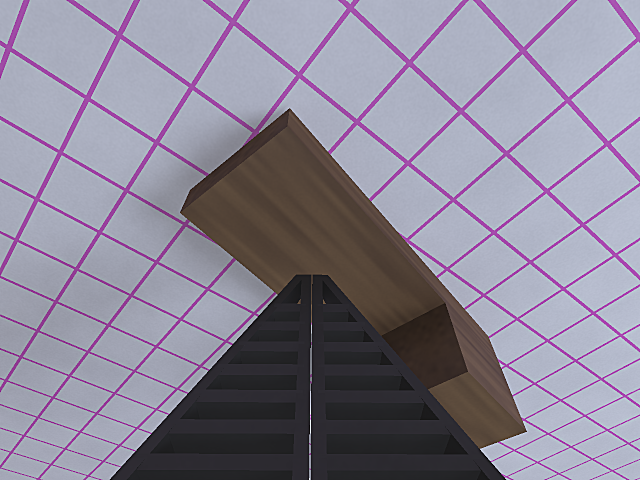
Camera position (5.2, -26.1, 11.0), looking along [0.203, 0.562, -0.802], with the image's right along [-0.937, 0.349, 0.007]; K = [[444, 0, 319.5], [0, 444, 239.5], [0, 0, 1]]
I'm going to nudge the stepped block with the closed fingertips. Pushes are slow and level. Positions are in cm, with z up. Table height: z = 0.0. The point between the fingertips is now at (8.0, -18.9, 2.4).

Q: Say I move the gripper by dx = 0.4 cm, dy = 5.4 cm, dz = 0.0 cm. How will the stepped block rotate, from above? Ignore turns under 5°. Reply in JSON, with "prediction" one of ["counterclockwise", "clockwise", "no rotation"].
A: {"prediction": "counterclockwise"}
